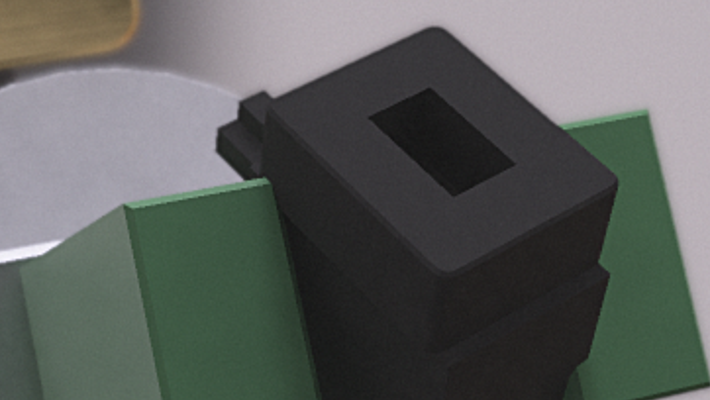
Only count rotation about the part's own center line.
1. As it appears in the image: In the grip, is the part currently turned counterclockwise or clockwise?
counterclockwise

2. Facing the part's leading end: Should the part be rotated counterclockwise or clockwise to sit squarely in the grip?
clockwise
